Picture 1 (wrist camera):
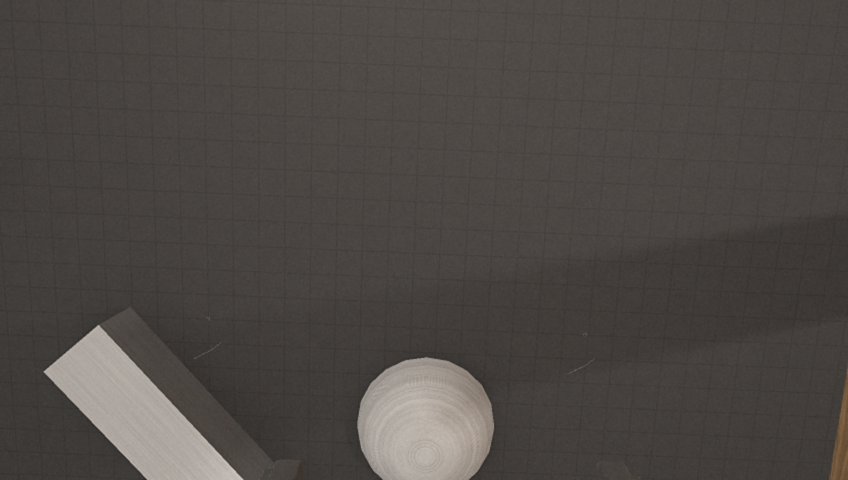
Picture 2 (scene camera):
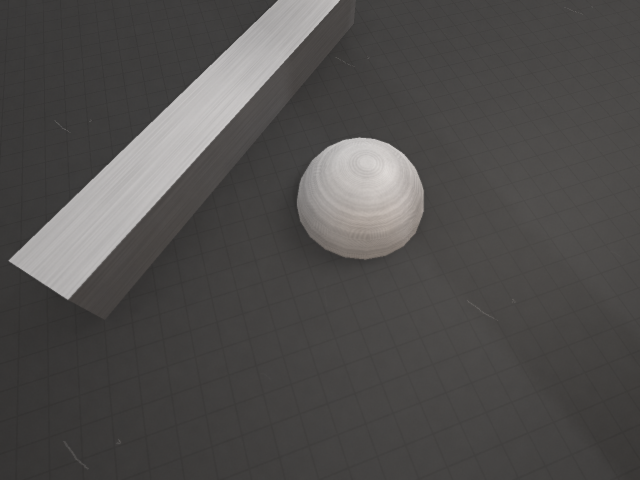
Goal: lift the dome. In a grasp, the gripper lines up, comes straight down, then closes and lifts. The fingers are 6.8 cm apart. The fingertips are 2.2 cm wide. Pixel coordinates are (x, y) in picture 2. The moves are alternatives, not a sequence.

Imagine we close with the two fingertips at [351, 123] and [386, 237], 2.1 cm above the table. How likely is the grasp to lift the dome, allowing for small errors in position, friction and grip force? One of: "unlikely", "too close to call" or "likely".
unlikely

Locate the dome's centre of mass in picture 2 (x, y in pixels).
[361, 188]

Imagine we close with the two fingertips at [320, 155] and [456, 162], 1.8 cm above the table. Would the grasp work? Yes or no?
No
